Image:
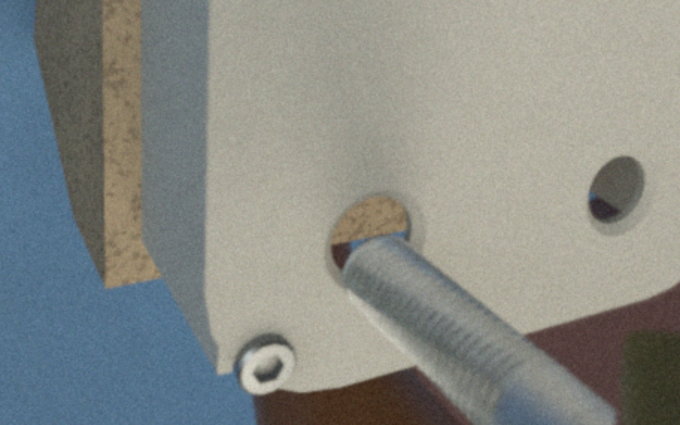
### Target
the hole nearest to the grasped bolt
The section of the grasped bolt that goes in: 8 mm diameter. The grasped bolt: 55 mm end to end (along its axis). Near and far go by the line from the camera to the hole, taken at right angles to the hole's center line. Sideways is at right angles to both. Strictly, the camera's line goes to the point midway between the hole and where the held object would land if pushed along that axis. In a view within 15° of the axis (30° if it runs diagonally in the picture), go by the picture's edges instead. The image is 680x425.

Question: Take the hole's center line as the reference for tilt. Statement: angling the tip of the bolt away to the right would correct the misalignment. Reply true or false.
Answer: true
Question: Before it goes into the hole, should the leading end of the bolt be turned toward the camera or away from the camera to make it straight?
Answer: toward
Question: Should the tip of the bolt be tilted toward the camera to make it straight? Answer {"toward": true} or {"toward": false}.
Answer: {"toward": true}
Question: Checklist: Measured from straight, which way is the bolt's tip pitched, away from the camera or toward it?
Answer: The tip is pitched 2° away from the camera.
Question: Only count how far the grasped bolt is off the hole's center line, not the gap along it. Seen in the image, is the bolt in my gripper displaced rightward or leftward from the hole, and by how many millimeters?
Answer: Leftward, 1.9 mm
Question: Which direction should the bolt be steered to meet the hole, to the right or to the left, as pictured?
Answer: It should be steered to the right.
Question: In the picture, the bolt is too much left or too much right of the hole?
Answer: Too much left
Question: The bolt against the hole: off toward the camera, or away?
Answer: away
